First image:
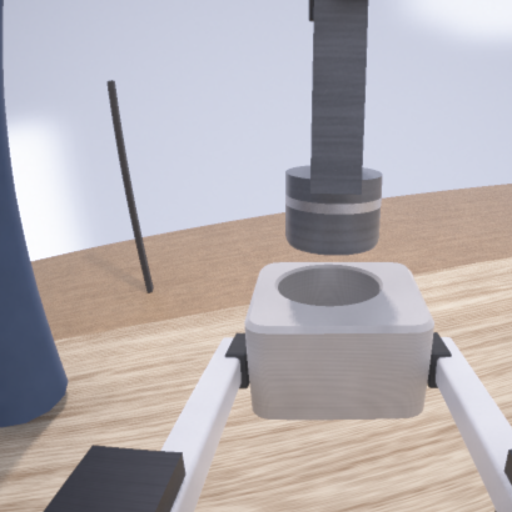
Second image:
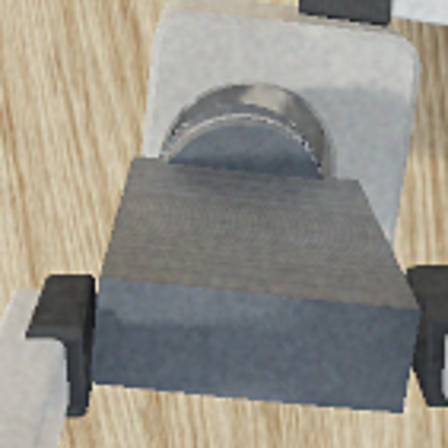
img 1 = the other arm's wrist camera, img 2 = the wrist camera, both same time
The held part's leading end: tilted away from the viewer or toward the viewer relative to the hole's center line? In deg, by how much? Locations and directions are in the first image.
0 degrees
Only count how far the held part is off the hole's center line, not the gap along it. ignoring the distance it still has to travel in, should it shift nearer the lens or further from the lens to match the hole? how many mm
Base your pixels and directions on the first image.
nearer the lens, 2.5 mm
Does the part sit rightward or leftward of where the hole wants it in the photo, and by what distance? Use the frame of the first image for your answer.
Rightward, 1.0 mm
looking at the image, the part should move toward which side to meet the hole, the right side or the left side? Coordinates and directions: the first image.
the left side
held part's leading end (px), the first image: (332, 241)
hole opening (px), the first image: (329, 283)
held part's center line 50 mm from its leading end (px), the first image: (336, 88)
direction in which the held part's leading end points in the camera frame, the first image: [-0.02, 0.91, 0.41]
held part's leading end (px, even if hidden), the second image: (238, 179)
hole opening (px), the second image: (248, 167)
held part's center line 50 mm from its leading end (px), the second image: (245, 256)
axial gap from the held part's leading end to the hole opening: 14.1 mm
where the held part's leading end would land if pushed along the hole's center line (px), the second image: (236, 161)
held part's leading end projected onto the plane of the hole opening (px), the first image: (331, 280)
